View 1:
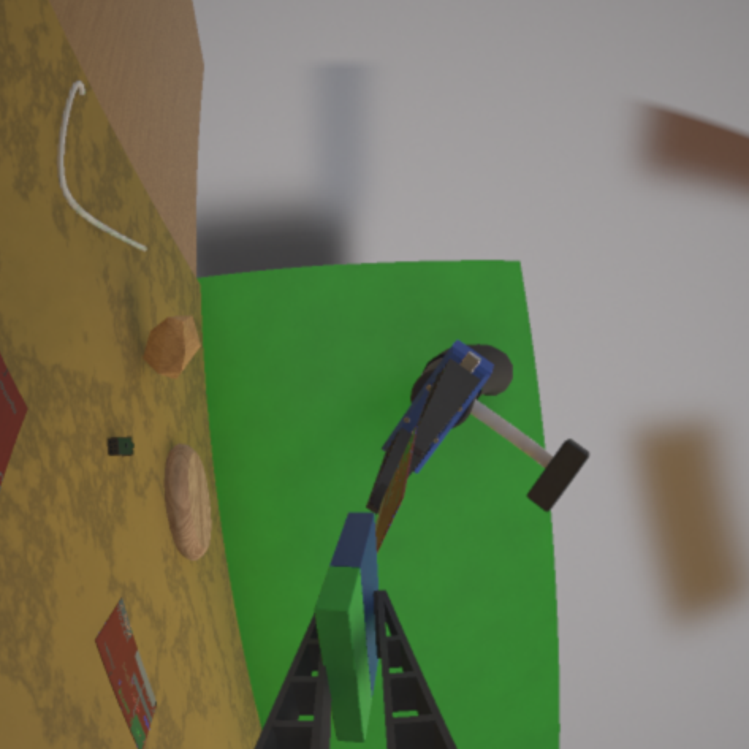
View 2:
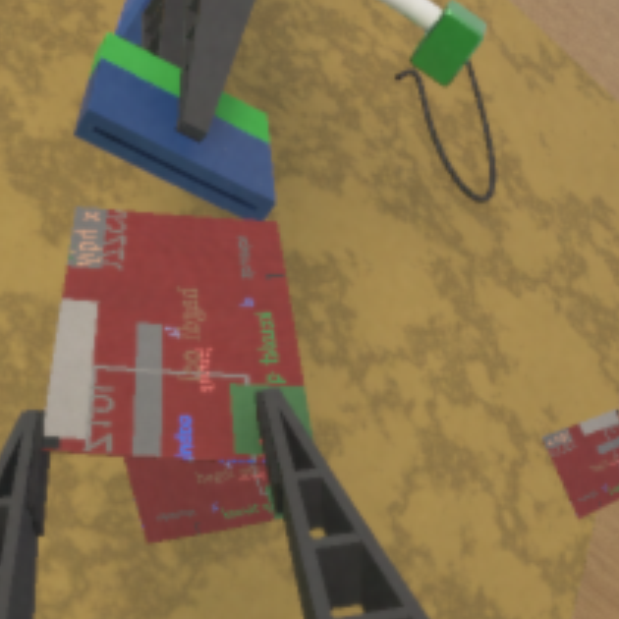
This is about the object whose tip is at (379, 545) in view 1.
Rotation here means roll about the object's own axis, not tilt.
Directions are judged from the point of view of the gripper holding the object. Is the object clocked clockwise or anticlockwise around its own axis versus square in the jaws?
Clockwise
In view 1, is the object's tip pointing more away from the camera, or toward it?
Toward
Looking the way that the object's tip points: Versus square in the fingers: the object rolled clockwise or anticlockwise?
Clockwise
